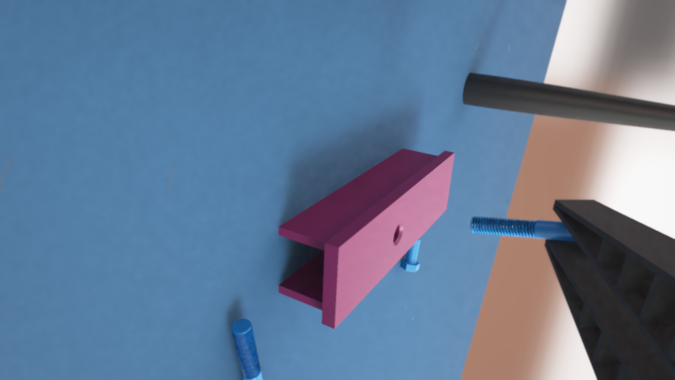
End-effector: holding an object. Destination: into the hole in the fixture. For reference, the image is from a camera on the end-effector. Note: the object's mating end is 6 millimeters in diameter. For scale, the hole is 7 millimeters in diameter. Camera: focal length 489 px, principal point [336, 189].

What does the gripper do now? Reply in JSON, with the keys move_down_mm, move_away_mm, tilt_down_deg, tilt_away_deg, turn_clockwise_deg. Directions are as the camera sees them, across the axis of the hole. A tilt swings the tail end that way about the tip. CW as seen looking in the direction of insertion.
{"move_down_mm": 10.6, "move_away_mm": 6.1, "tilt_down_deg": 10, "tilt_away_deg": 7, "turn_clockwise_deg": 0}
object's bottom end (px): [472, 224]
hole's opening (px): [398, 234]
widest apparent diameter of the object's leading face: 17 px
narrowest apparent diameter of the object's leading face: 5 px
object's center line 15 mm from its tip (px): [519, 227]
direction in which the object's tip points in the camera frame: [-0.84, -0.04, 0.55]
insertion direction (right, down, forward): [-0.86, -0.23, 0.45]
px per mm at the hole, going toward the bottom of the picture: 2.7
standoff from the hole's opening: 26.5 mm
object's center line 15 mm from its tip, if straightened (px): [518, 236]
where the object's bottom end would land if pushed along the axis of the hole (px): [401, 204]
